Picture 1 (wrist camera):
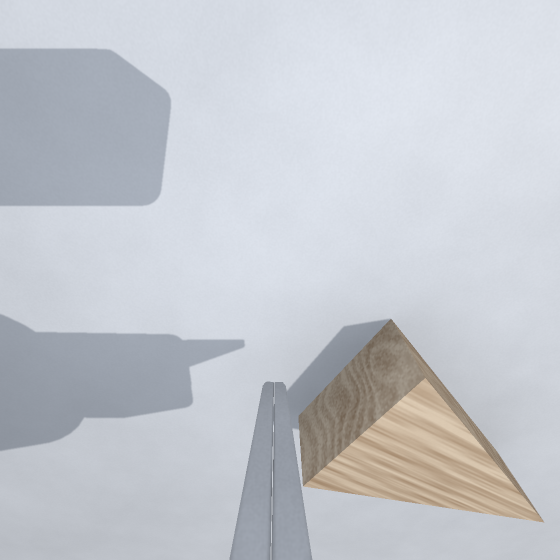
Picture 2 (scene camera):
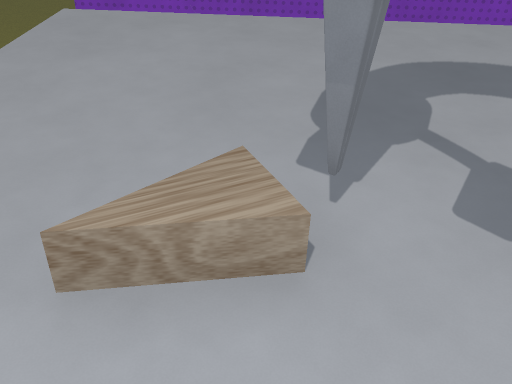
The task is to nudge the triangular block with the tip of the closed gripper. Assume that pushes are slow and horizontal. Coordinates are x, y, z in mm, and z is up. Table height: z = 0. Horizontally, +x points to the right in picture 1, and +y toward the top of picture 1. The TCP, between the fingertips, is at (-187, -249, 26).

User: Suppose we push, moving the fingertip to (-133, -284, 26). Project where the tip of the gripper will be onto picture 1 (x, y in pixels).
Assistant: (417, 453)

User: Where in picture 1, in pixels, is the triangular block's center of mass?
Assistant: (411, 432)

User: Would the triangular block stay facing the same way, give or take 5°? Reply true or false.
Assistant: true
